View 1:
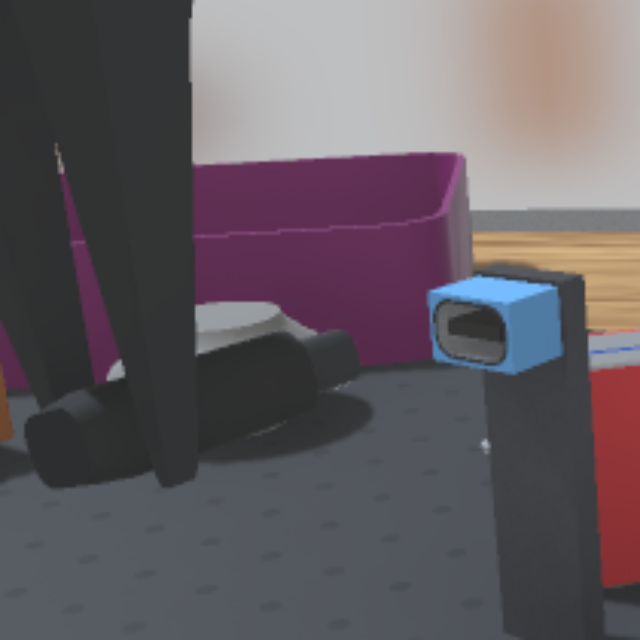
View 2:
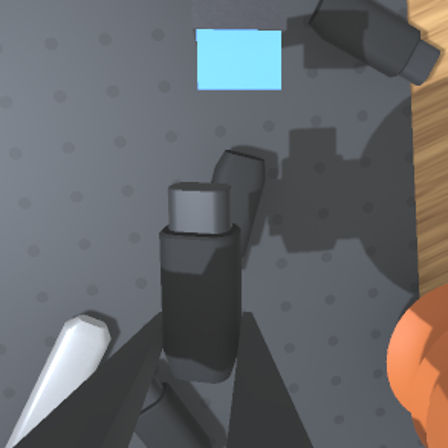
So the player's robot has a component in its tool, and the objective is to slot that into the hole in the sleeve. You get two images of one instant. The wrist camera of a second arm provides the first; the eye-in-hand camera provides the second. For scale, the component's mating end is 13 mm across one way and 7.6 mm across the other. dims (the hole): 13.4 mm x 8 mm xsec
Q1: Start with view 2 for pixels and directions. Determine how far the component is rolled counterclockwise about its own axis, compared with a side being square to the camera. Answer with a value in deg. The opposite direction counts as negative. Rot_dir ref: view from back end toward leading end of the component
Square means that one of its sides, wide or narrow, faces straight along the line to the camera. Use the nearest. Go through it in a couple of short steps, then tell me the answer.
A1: Across its leading end, its midline runs from (170, 184) to (230, 187)
Square to the camera, that would run from (168, 186) to (231, 185)
So it's rolled about 18° counterclockwise
=> 18
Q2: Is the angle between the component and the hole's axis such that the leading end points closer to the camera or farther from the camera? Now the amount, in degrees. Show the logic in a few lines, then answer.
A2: Leading end at (199, 186)
30 mm back along its center line: (202, 320)
If it were straight, that would be at (202, 320)
The difference has a component of 0.0 px farther from the camera
At about 2.31 px/mm, that's 0.0 / 2.31 = 0.0 mm
Its back end leans asin(0.0 / 30) = 0° that way
=> 0°
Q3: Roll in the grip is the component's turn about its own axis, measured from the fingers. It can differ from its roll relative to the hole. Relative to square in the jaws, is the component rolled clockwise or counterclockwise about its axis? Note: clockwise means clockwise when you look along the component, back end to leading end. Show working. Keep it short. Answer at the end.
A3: Across its leading end, its midline runs from (170, 184) to (230, 187)
Square in the fingers, that would run from (168, 185) to (231, 186)
So it's rolled about 9° counterclockwise
=> counterclockwise
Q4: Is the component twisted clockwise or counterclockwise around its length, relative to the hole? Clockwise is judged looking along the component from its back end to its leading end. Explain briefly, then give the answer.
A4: Across its leading end, its midline runs from (170, 184) to (230, 187)
Matched to the hole, that would run from (168, 186) to (231, 185)
So it's rolled about 17° counterclockwise
=> counterclockwise
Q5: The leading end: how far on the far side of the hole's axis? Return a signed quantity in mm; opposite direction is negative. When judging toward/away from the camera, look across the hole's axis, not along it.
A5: -0.3
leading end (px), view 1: (329, 359)
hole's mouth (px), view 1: (469, 332)
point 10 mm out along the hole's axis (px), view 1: (421, 349)
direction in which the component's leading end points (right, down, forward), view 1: [0.58, -0.24, 0.78]
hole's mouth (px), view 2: (237, 89)
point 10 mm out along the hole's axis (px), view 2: (238, 137)
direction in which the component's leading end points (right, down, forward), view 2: [0.00, -0.99, -0.15]
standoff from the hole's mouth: 20.0 mm
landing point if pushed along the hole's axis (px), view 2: (198, 89)
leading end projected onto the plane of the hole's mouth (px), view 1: (430, 325)
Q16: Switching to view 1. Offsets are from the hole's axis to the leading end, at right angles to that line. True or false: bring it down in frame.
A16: True
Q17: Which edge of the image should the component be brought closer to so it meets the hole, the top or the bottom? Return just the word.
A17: bottom
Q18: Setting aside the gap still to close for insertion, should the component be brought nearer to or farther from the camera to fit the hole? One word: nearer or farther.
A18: nearer
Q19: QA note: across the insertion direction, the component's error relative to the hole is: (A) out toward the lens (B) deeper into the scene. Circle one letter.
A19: B
